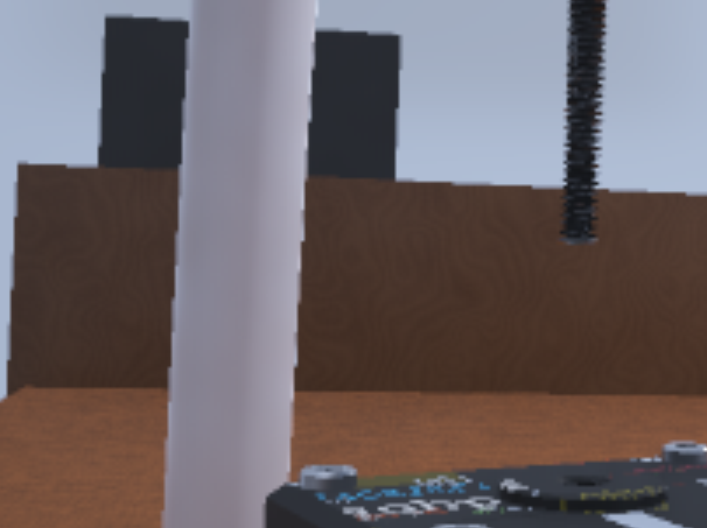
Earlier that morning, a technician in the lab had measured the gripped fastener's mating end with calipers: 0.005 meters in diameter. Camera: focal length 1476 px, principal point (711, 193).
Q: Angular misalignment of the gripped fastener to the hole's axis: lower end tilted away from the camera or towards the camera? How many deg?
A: 0°

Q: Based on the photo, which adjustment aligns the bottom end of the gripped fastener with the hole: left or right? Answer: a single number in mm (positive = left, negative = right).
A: -1.9

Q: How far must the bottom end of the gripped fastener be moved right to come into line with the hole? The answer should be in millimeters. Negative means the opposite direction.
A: 1.9

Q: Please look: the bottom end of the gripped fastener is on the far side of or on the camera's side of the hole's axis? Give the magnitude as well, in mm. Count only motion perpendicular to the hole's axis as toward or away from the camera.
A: Hard to tell from this view: somewhere between 1.0 mm to the camera's side and 9.0 mm to the far side. A closer look or another angle would help.

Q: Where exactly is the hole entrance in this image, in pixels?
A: (583, 480)

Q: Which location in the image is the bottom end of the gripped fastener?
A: (577, 243)

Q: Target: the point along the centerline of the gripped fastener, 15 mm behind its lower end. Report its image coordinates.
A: (582, 119)

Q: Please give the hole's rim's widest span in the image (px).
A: 45

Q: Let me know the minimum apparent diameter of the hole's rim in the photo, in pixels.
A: 8

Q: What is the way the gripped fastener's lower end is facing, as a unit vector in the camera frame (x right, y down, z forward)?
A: [-0.04, 1.00, -0.02]

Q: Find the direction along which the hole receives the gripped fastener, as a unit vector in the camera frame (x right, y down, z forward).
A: [-0.04, 1.00, -0.02]

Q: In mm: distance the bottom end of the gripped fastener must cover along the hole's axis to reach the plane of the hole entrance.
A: 27.4 mm

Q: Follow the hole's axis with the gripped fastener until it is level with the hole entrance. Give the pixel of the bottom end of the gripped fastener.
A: (567, 471)

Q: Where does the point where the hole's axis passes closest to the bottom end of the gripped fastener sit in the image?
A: (593, 245)
